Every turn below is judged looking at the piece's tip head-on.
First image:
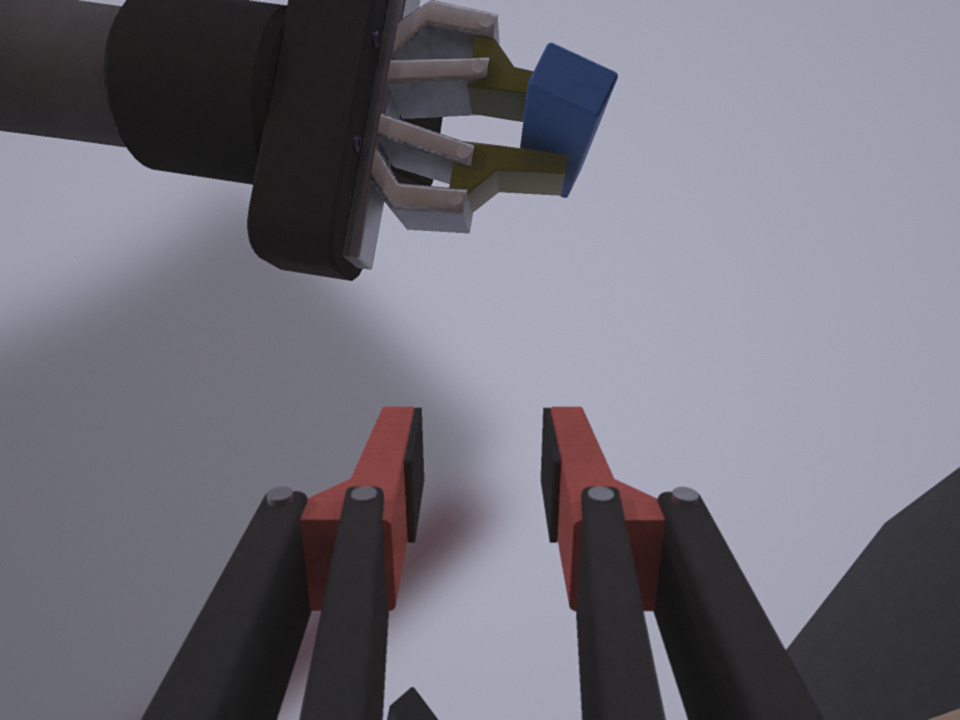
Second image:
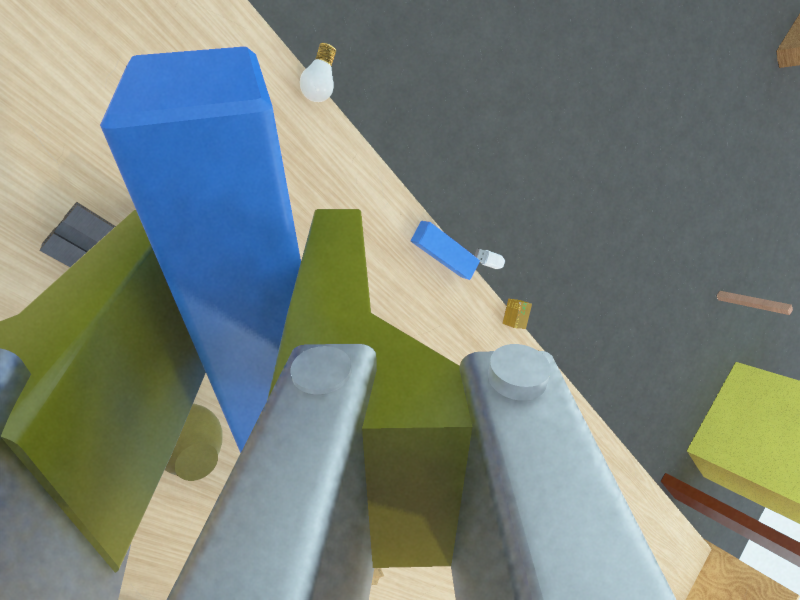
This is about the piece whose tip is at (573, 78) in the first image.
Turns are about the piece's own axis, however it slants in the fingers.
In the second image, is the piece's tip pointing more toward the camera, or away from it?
Away

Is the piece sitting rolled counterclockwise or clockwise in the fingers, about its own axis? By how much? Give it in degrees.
16° clockwise
